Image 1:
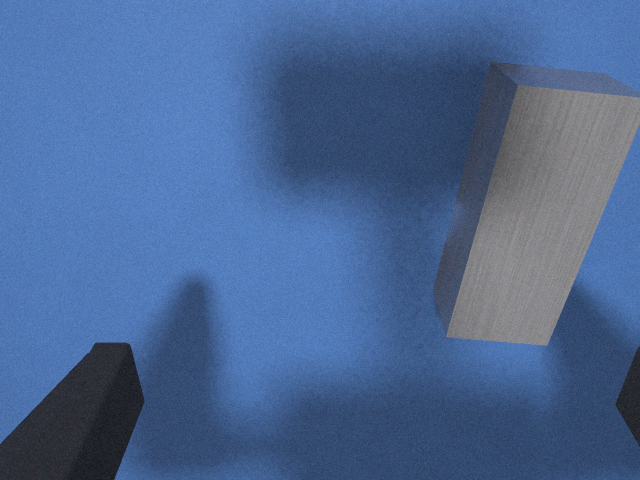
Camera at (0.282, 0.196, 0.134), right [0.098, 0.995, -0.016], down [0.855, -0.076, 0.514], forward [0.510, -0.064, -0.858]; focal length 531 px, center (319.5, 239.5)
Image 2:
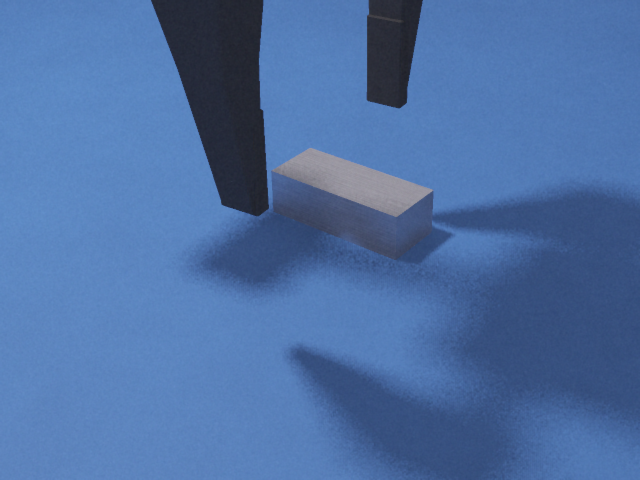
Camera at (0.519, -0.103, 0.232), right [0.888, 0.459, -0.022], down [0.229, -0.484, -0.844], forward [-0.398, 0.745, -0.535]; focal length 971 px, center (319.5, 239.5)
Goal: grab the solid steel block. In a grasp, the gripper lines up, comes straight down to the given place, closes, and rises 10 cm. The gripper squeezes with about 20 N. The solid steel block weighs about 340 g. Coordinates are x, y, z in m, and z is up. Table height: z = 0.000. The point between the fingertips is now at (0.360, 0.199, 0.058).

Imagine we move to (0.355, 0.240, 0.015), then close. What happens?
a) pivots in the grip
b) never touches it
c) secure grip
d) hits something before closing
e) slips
c
